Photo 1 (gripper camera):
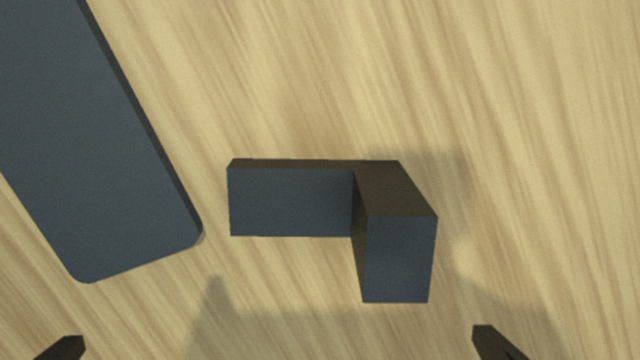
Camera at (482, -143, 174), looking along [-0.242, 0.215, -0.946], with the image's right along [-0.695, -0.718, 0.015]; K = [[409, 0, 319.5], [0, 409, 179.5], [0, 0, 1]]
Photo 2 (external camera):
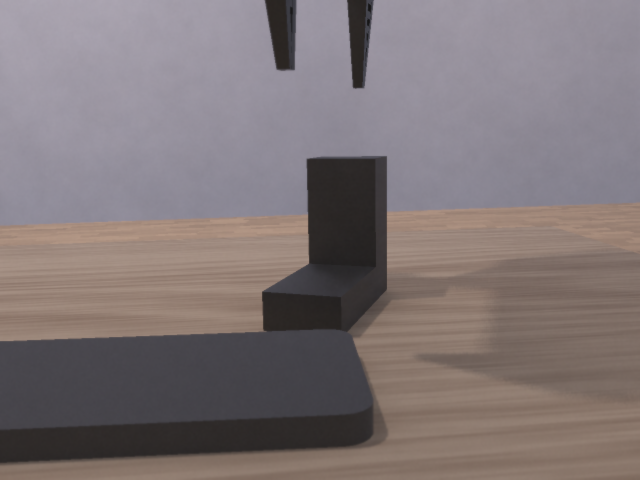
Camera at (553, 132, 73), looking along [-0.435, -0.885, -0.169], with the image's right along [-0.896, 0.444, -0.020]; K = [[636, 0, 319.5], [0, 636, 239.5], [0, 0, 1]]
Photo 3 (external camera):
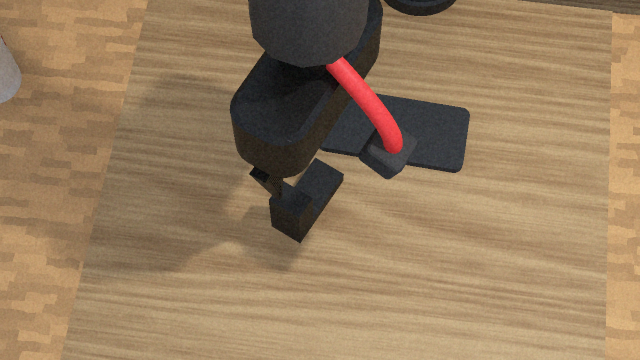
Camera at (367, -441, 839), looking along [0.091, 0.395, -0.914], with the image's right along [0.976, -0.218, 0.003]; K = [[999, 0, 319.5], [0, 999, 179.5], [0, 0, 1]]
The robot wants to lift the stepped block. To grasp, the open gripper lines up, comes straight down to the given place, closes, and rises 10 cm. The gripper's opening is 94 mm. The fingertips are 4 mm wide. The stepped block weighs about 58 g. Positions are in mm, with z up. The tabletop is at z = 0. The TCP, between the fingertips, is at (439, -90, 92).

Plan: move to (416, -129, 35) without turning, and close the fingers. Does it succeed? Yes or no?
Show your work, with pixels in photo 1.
Open fingertips: (283, 207) and (538, 201)
Their height above the table: 35 mm
Way in: clear.
The fingers overlap it by 27 mm from their tips.
Width at the pads: 22 mm
Once gripped, the pads press on it about 5° from head-on.
Weight: about 58 g
Center of mass: (346, 211), 17 mm horizontally from the middle of where it's gripped
The pads can hold that.
Answer: Yes

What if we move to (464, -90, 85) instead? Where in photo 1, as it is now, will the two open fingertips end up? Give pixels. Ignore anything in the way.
(13, 263) and (400, 254)

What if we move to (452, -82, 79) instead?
(52, 297) and (403, 289)

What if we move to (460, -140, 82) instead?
(162, 125) and (575, 116)
